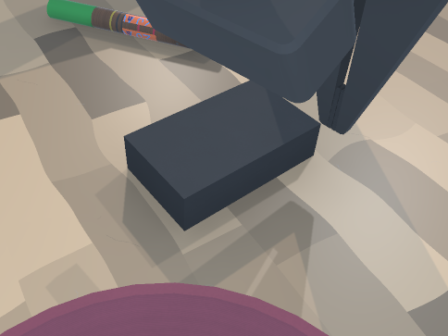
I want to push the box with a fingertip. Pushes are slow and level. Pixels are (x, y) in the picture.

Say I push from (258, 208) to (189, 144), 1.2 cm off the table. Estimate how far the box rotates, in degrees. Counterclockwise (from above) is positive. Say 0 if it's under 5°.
-40
